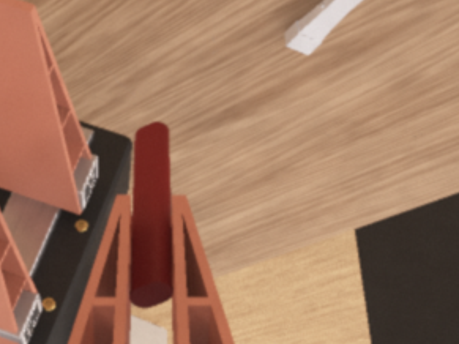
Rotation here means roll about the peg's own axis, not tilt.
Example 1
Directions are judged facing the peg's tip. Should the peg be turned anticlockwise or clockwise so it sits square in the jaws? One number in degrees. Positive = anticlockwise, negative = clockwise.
30

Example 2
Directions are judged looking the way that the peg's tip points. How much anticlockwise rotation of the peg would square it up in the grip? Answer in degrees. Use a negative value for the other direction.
-30

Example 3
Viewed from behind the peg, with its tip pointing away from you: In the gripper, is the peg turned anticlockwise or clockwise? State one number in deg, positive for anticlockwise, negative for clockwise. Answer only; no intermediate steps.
30

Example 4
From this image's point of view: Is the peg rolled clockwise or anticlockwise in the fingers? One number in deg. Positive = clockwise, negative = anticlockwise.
-30
